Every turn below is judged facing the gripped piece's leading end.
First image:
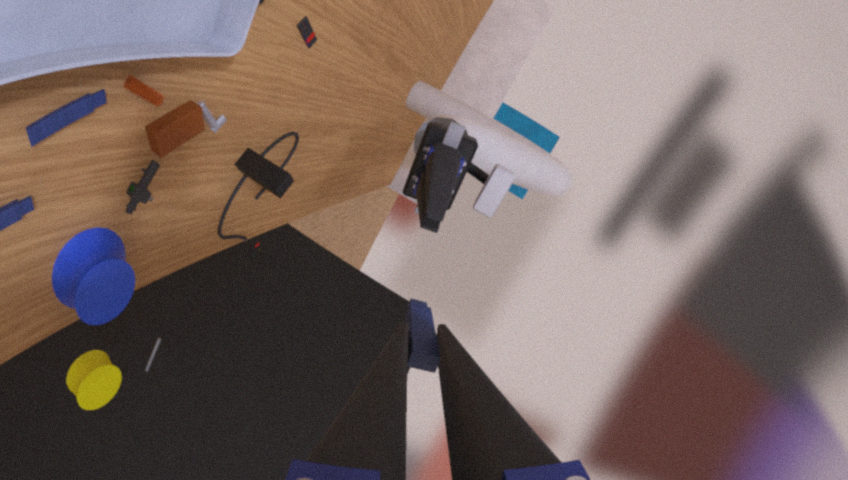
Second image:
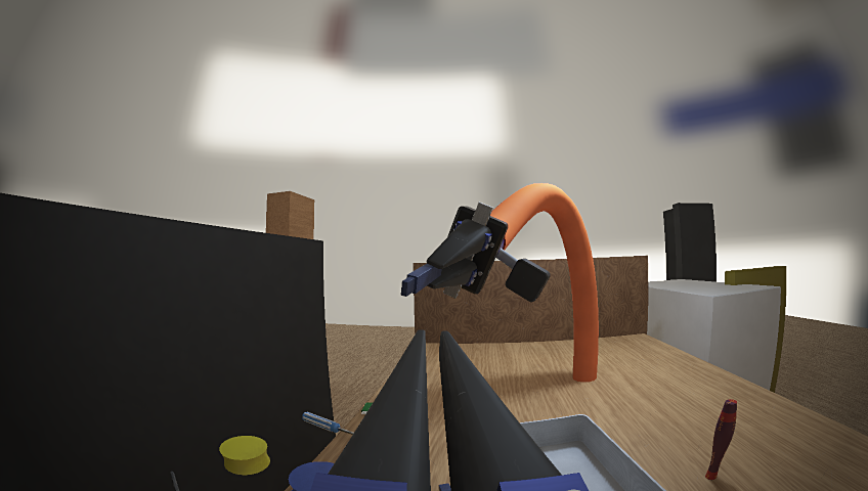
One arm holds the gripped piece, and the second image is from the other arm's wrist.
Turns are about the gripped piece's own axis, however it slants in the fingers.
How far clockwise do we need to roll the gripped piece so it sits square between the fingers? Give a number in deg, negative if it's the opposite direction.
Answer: 13
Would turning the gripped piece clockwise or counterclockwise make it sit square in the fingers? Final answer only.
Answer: Clockwise
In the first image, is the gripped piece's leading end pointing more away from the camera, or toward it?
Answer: Away
